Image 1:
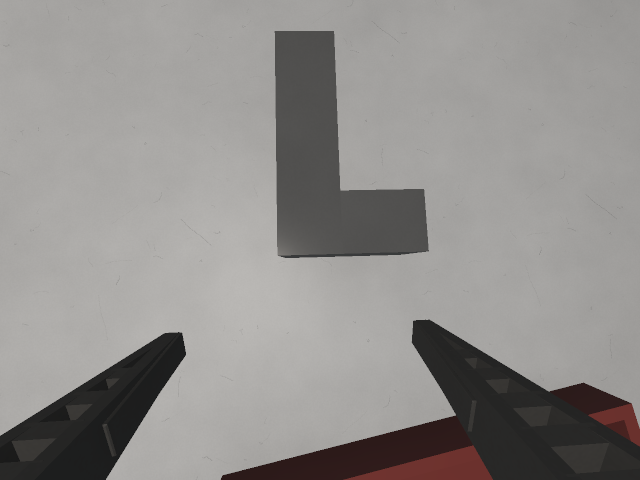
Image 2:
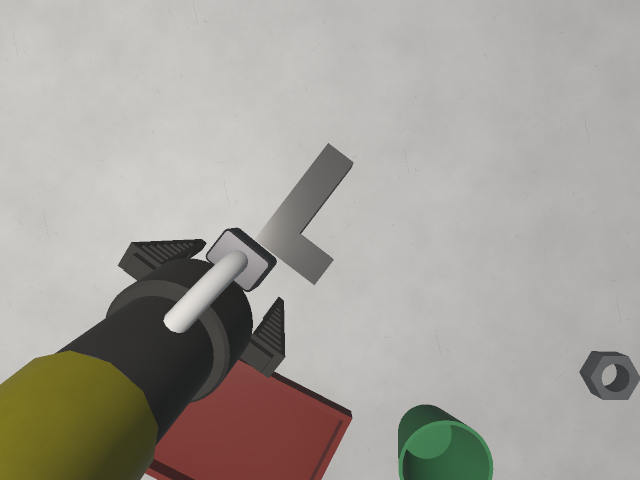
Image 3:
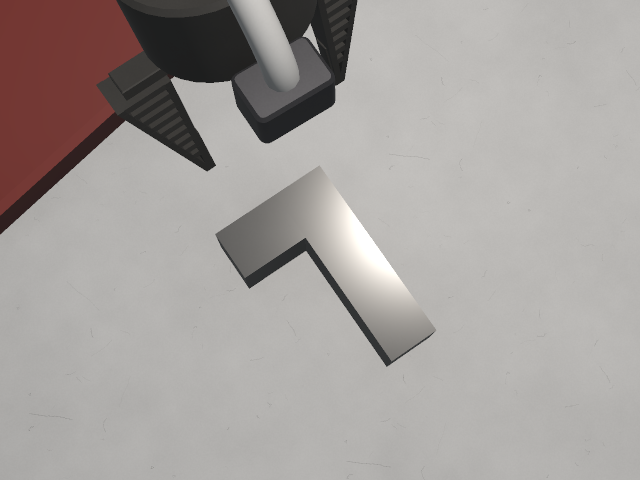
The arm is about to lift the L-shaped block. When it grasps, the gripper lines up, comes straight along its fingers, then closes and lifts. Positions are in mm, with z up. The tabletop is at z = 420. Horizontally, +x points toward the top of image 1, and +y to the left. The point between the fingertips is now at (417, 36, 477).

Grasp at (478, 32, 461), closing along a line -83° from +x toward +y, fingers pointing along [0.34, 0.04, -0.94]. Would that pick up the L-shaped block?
No.
